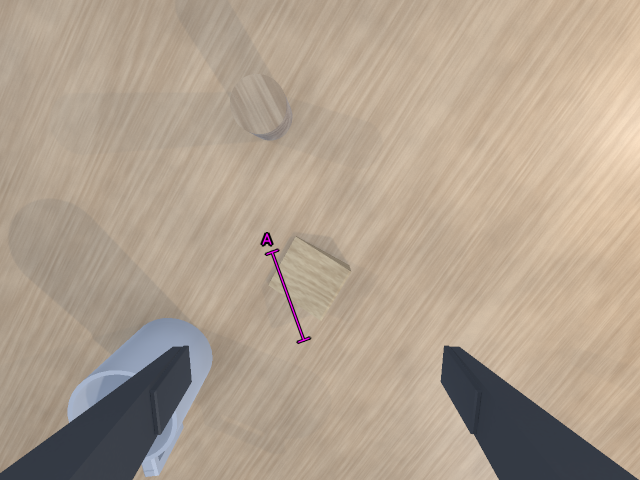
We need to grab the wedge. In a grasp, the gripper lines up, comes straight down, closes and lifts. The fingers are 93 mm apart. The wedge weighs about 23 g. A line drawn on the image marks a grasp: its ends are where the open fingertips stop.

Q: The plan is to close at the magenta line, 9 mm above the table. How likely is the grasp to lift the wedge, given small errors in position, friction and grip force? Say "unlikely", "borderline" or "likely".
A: unlikely
